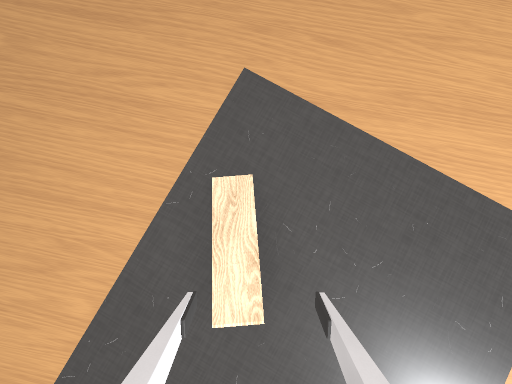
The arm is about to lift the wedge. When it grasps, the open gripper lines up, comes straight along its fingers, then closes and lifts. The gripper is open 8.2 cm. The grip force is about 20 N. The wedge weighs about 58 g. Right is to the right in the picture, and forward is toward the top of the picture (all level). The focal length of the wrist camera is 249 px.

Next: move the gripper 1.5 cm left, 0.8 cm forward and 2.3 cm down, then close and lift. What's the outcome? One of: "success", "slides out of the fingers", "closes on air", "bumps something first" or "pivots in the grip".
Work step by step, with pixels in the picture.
Open fingertips: [184, 278] and [288, 279]
Their height above the table: 2.3 cm
Way in: clear.
The fingers overlap it by 1.5 cm from their tips.
Width at the pads: 3.7 cm
Once gripped, the pads press on it about 5° from head-on.
Weight: about 58 g
Center of mass: [237, 260]
The pads can hold that.
Answer: success

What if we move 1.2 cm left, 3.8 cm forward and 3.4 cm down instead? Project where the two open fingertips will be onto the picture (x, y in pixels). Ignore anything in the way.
[193, 238] and [290, 239]

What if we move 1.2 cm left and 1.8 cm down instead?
[187, 291] and [293, 291]

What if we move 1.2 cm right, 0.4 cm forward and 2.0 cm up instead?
[208, 303] and [342, 303]

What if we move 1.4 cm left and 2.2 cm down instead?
[186, 289] and [290, 289]

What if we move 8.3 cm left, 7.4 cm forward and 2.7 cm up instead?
[55, 188] and [188, 189]

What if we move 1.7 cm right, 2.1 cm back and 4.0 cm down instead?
[227, 308] and [324, 309]

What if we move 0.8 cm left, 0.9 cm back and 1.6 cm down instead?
[190, 304] and [299, 304]
